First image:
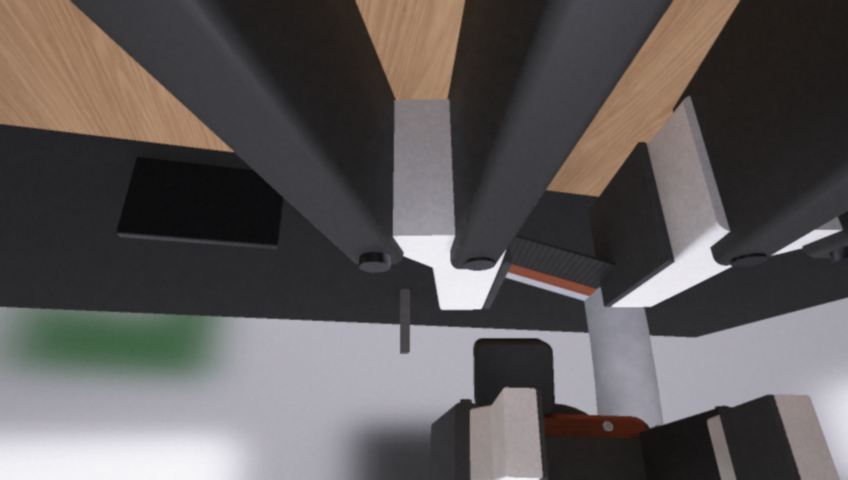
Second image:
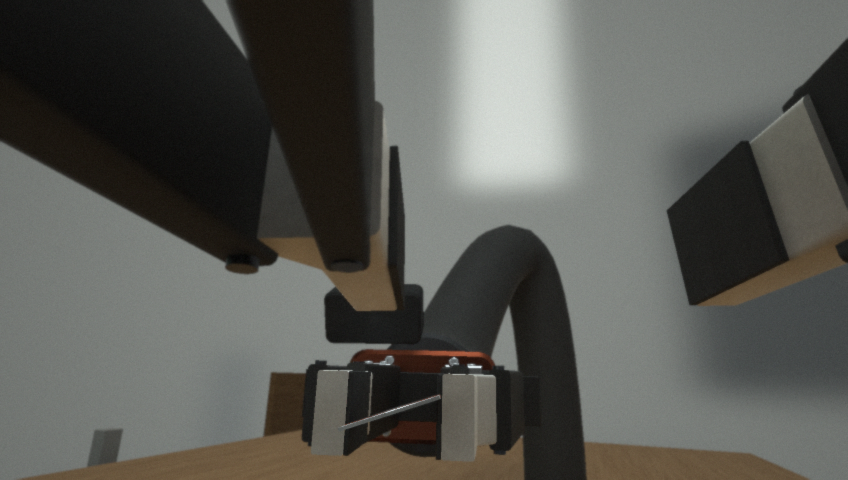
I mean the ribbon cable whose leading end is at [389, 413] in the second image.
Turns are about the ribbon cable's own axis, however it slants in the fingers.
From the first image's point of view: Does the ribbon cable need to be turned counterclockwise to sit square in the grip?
Yes
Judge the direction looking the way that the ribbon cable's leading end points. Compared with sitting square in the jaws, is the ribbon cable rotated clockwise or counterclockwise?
Clockwise
